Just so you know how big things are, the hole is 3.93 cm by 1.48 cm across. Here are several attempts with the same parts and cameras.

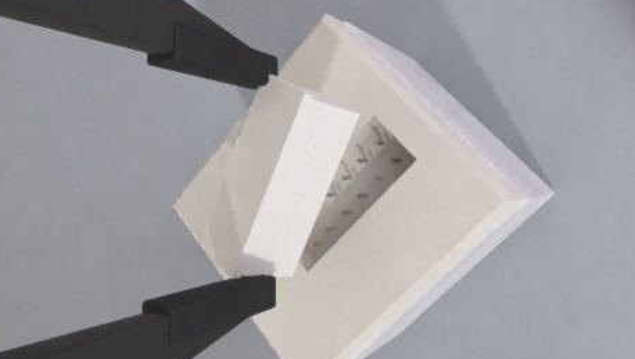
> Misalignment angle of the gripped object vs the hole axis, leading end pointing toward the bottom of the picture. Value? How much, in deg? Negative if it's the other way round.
+9
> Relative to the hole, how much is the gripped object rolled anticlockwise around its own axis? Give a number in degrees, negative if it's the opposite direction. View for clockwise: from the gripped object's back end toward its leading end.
+20
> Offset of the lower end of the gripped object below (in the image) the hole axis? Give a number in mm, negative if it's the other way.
-3.1
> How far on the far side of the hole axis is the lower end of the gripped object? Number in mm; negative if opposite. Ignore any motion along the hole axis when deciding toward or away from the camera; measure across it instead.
+2.2
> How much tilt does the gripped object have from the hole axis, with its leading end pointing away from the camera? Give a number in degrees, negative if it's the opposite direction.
-19
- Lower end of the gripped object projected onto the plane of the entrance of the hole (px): (331, 183)

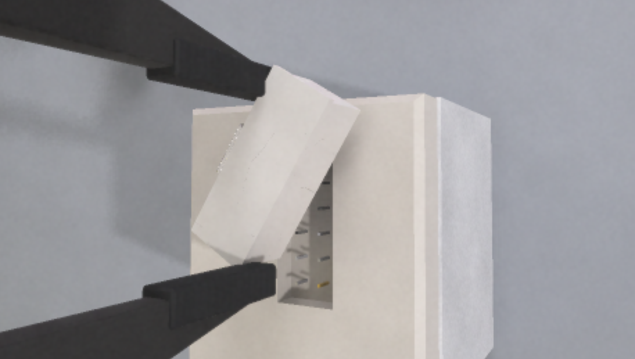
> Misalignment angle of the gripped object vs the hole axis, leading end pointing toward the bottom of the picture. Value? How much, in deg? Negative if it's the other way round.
0
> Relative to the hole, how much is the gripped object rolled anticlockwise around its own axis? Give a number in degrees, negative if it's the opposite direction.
-31
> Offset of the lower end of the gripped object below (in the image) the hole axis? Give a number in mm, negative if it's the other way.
-12.0
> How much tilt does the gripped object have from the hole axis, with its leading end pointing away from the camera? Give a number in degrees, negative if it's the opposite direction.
0
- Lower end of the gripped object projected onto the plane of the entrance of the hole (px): (304, 169)

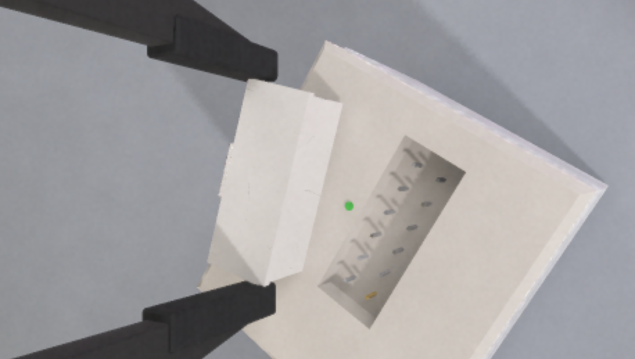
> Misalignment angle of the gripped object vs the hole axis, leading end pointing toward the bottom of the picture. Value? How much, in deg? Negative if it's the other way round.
-1
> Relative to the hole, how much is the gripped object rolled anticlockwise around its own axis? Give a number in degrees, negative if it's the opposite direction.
+16
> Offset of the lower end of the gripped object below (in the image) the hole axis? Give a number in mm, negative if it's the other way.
-13.6
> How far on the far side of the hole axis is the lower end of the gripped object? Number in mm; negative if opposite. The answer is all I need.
+20.5
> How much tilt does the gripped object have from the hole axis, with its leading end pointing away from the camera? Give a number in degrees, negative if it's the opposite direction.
0
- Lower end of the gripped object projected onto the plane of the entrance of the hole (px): (297, 179)

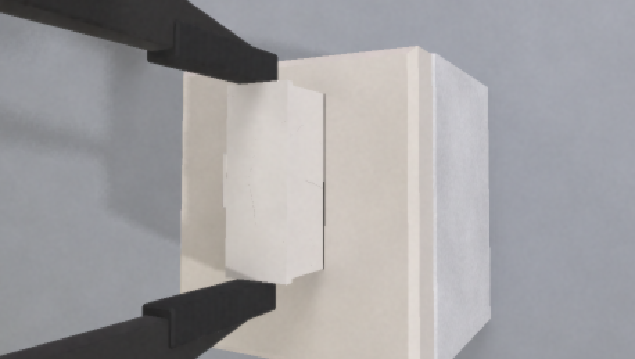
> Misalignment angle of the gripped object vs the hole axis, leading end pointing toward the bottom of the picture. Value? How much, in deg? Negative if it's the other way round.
0
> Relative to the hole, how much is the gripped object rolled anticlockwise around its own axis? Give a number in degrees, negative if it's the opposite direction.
0
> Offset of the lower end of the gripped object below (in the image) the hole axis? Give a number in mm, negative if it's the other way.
0.0
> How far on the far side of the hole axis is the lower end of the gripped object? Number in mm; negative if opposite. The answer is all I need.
0.0
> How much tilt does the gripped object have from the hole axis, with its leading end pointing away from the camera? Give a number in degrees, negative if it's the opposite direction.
0
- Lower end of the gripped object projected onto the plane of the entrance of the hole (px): (296, 180)

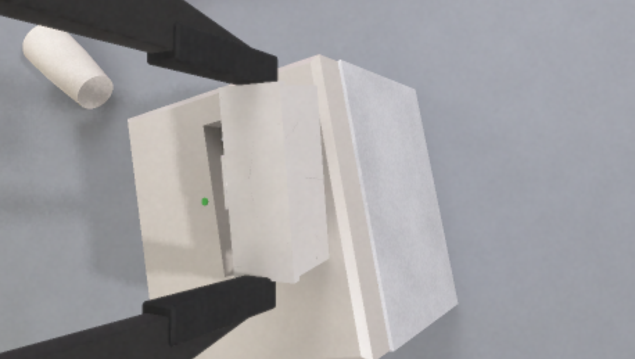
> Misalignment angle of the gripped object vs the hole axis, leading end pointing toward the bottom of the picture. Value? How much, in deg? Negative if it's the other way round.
-8
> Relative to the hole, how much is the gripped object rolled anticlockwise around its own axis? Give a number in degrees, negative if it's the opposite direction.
-11
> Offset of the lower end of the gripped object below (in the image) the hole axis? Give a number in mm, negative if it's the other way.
-5.0
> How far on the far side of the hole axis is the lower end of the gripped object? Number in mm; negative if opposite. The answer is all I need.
-19.1
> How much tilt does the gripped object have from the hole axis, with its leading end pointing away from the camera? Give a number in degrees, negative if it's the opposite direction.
0
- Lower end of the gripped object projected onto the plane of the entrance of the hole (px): (302, 172)

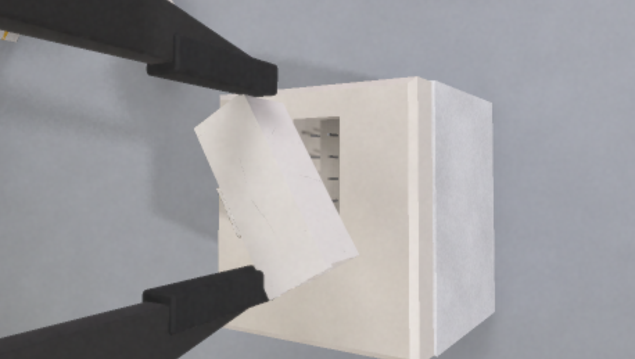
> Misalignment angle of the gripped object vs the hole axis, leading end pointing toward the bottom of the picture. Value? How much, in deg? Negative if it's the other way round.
0
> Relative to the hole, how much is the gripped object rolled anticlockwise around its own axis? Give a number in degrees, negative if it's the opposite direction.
+30
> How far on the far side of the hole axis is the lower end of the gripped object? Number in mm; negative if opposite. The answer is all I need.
-8.3
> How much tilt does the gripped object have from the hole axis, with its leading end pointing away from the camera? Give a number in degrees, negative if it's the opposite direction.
+4
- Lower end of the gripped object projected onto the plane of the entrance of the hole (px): (342, 189)

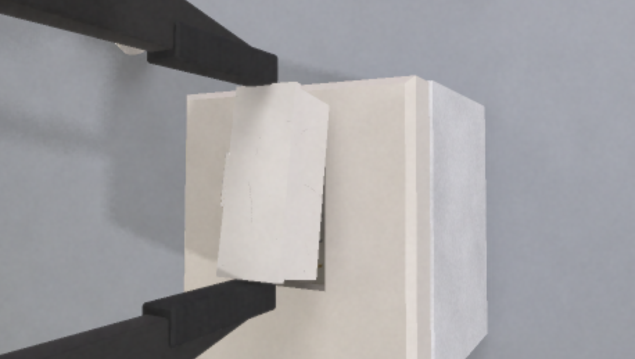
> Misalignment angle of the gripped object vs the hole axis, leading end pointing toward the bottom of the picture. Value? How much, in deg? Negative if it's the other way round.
+9
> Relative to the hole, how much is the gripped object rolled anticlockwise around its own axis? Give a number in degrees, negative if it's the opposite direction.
0
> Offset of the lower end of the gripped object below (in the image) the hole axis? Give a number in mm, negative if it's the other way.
-3.3
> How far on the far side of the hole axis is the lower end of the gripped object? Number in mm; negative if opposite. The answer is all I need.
-2.0
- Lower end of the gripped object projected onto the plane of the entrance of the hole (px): (303, 189)

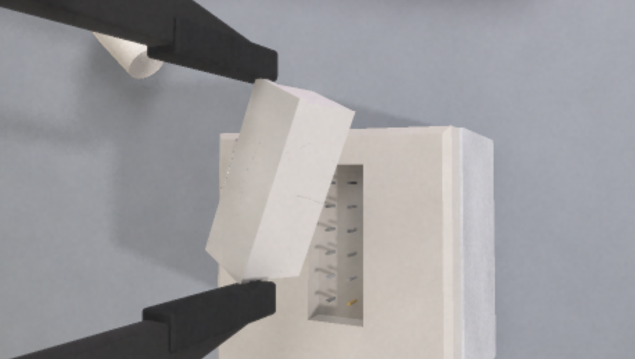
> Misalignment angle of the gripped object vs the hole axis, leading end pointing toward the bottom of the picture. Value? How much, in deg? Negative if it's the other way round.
+6
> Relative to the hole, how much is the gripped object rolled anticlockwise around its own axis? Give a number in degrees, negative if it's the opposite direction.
-24
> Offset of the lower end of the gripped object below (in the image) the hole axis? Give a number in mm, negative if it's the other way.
-15.0
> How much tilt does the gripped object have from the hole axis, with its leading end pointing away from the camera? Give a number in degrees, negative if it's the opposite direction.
-21
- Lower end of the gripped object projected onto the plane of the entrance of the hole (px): (334, 182)
